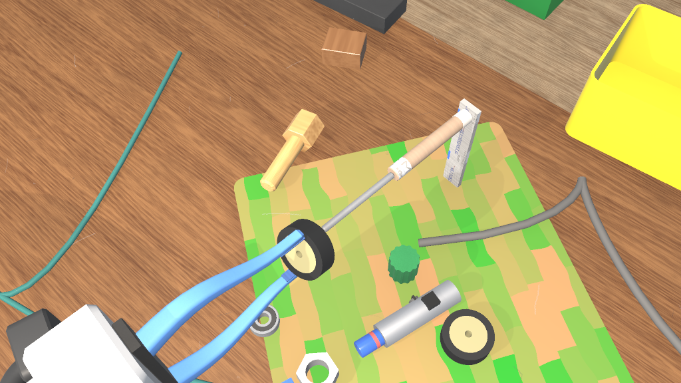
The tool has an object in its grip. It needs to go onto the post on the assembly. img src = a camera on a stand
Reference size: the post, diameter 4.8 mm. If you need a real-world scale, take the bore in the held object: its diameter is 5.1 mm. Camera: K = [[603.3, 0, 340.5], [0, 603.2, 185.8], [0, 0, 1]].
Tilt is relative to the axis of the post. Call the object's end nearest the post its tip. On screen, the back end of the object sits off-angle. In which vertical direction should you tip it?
Down
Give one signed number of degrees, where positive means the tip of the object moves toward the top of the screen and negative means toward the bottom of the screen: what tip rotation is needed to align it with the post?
2.7
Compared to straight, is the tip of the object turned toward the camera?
No
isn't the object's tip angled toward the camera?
no
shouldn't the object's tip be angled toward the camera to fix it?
yes
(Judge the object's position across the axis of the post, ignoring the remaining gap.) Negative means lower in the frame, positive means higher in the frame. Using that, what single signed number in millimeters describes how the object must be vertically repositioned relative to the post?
+3 mm
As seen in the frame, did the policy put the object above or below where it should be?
Below
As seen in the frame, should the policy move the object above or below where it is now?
Above
